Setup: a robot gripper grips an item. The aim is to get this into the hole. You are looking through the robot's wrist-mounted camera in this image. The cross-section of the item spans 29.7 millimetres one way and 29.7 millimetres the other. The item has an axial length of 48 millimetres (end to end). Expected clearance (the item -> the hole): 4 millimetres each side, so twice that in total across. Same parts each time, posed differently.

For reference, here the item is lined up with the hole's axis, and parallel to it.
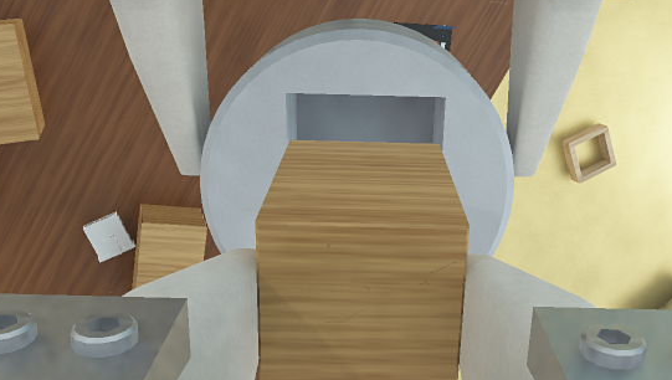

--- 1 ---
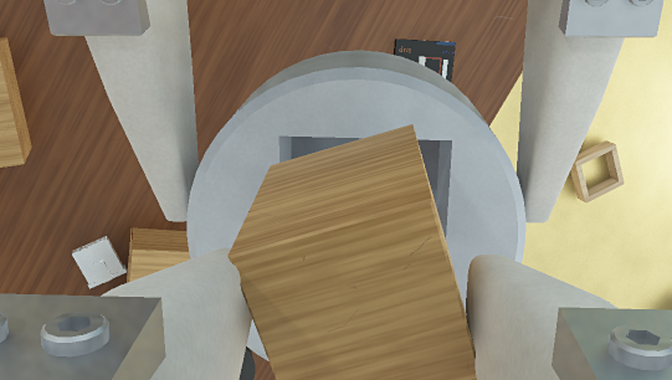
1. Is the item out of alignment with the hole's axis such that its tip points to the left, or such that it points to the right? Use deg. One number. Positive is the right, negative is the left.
0
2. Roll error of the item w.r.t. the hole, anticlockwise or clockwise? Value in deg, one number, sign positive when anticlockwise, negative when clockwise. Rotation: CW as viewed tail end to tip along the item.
18
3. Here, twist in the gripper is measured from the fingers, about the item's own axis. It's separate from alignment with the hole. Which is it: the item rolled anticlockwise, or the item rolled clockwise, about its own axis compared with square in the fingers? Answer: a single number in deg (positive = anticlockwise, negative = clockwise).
18
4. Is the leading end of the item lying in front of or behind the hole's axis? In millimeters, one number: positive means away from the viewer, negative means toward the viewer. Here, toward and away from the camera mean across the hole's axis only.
-6.4
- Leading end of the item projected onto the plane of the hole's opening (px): [363, 192]

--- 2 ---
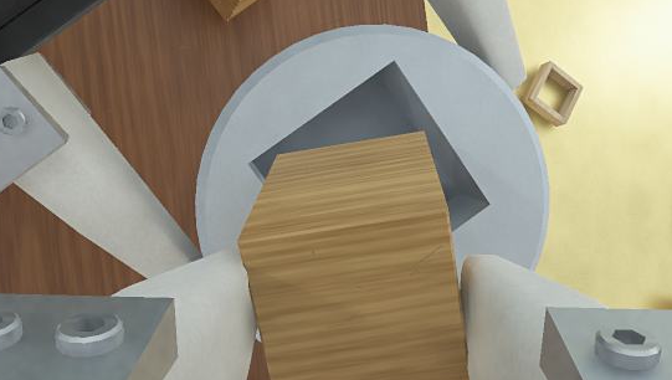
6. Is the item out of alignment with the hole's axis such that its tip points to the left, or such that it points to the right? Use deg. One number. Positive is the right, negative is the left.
8
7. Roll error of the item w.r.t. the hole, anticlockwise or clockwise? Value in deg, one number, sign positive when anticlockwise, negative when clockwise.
-25
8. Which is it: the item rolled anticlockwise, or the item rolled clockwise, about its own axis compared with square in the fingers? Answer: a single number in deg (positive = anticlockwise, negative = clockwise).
11
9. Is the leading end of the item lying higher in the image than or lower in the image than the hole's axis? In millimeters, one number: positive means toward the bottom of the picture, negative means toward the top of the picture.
5.1
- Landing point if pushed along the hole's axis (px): [358, 208]

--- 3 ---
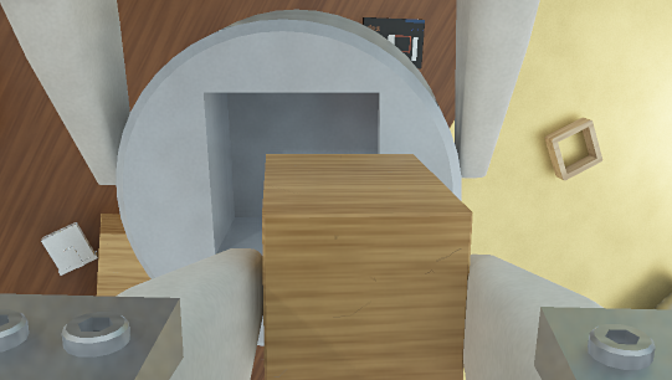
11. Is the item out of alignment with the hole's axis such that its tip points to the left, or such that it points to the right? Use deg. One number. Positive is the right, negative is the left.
-6
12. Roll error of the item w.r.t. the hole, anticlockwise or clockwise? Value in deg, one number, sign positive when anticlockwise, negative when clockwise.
-1
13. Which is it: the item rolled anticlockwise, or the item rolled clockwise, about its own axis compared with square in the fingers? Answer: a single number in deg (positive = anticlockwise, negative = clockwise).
0
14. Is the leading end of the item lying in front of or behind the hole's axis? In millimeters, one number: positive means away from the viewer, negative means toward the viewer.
3.7
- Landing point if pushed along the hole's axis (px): [341, 203]

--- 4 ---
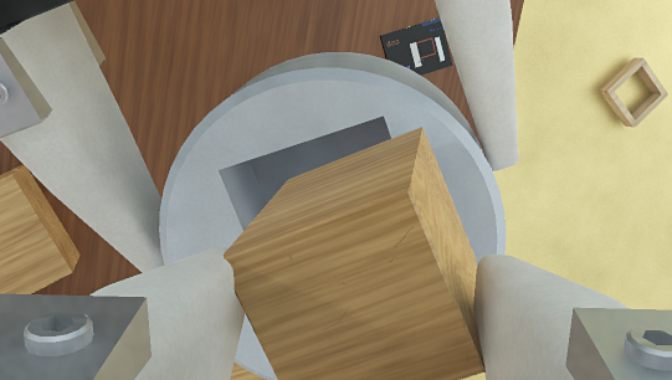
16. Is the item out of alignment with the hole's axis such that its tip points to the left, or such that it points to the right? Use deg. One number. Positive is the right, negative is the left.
4
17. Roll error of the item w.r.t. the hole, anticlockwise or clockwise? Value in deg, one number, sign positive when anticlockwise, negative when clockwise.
4
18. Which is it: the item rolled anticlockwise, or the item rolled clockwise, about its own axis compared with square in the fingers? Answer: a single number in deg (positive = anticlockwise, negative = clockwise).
24
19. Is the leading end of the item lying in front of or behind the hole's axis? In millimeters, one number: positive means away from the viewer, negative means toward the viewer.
-5.9
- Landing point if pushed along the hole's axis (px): [383, 205]

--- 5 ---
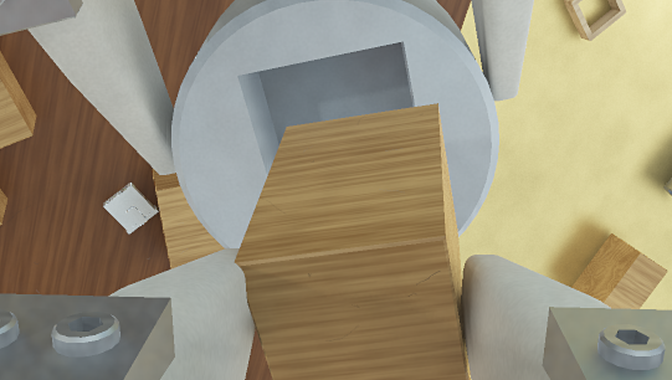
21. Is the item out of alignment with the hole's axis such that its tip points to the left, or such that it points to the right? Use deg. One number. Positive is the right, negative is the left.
5
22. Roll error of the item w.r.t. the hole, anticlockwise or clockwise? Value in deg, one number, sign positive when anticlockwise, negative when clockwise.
-1
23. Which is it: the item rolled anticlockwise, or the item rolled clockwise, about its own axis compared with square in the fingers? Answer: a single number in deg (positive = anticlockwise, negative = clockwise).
12
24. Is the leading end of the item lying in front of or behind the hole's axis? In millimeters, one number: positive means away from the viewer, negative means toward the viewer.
-0.7
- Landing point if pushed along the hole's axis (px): [370, 131]

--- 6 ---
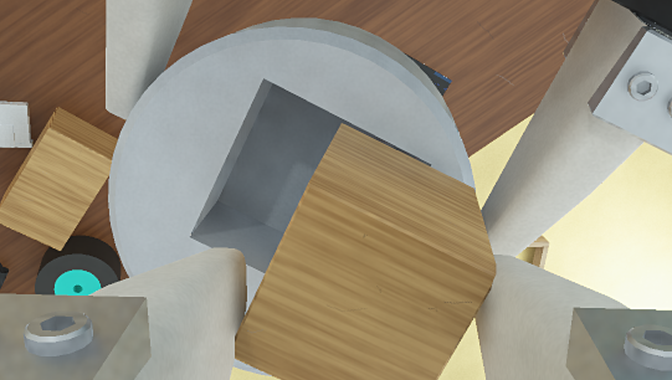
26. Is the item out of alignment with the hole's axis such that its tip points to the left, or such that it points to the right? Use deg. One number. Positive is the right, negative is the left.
2
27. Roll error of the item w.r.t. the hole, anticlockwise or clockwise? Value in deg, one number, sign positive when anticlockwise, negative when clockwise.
1
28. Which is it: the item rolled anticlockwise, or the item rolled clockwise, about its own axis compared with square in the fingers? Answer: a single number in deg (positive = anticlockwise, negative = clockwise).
-24
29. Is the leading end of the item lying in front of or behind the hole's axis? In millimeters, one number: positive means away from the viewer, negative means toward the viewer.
0.1
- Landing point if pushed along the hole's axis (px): [376, 216]
